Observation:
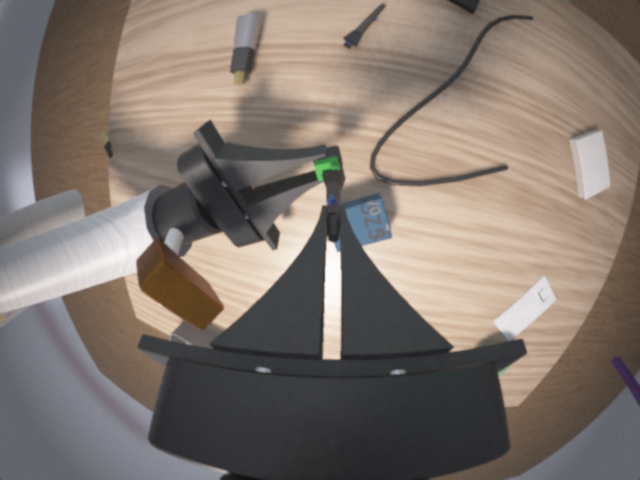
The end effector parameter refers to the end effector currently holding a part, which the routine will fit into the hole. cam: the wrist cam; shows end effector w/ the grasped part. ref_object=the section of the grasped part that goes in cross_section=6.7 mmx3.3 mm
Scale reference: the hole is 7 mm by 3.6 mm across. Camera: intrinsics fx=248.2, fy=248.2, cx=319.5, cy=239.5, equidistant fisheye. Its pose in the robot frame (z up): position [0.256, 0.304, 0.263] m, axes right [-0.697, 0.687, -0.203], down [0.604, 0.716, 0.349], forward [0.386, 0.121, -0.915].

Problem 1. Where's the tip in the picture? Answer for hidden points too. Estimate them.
[333, 171]

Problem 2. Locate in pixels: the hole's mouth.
[327, 171]

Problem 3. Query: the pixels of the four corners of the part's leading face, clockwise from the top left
[327, 170], [338, 168], [339, 172], [329, 174]

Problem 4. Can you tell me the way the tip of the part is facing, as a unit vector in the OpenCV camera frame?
[0.04, -0.70, 0.71]

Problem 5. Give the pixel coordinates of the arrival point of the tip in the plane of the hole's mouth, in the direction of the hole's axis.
[333, 165]

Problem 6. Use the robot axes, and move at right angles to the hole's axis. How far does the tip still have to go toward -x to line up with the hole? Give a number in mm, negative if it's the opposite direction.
-6.1

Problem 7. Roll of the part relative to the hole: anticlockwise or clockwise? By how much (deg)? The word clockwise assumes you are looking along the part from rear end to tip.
Hard to tell from this view: probably between 23.0 deg clockwise and 5.0 deg anticlockwise. A closer look or another angle would help.

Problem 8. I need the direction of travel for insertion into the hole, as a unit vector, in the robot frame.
[-0.21, -0.39, -0.90]

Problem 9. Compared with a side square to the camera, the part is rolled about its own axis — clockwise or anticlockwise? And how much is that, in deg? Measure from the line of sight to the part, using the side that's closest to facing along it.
Unclear from this view: probably between 2.0 deg anticlockwise and 30.0 deg anticlockwise. A closer look or another angle would help.

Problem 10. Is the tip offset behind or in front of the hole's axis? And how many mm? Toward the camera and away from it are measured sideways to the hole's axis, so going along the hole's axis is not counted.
In front, 4.9 mm

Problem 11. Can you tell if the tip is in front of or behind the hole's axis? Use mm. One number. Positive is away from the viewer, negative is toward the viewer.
-4.9

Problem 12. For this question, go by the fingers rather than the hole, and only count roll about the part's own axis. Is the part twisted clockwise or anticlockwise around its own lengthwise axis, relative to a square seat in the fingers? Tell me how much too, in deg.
Can't tell exactly from this view: somewhere between 6.0 deg anticlockwise and 34.0 deg anticlockwise. A closer look or another angle would help.

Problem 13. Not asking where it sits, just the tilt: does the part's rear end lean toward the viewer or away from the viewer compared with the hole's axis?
Toward

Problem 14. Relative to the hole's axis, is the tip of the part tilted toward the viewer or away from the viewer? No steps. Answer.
Away

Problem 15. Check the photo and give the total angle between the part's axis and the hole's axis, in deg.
1.8 deg
